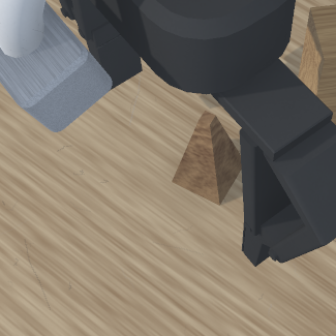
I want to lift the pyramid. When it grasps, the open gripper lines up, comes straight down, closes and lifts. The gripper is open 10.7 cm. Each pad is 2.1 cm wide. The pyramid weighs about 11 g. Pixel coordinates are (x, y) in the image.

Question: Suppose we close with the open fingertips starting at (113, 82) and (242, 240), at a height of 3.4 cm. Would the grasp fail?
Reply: Yes.
